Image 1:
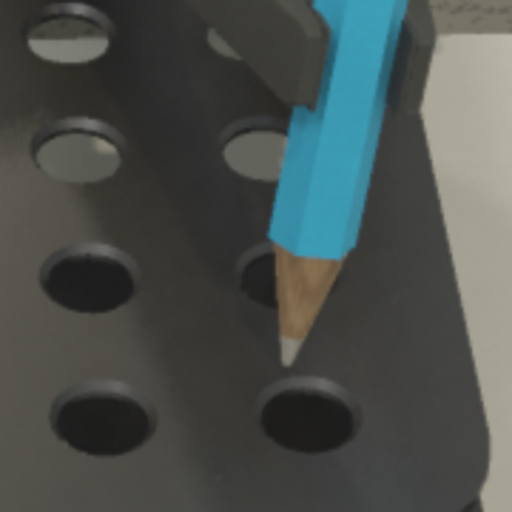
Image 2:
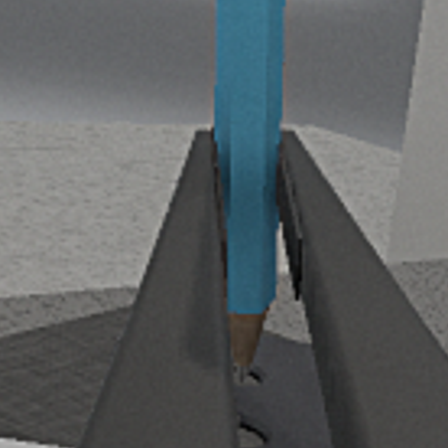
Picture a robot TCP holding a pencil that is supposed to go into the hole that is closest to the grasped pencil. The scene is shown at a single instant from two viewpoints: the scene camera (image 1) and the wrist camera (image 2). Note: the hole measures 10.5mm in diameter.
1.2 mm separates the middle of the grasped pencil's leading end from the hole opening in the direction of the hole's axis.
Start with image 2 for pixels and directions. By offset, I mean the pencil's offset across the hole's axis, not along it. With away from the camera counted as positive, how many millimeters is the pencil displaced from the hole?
-6.9 mm

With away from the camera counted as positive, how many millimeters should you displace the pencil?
6.9 mm

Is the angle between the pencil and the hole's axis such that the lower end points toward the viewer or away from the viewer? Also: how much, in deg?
Away, 16.9°

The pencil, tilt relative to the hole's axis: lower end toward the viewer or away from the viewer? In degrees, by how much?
Away, 16.9°

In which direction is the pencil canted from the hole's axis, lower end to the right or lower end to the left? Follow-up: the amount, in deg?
Right, 6.0°

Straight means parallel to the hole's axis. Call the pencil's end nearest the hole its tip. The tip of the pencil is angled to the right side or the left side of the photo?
It is angled to the right side.
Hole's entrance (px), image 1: x=308, y=414
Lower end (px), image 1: x=286, y=363
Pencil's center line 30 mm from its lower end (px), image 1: x=336, y=120
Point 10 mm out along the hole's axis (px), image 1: x=317, y=350
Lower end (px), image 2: x=243, y=381
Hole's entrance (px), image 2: x=230, y=370
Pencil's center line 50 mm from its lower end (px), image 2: x=248, y=94
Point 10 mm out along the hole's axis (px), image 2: x=239, y=312
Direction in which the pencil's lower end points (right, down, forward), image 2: [0.00, 0.95, 0.32]
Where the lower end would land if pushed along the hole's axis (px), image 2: x=242, y=388
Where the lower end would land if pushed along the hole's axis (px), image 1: x=285, y=371

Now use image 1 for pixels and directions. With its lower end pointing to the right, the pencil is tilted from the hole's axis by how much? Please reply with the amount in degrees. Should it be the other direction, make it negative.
-3.5

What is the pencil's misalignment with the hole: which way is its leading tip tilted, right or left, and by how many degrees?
Left, 3.5 degrees
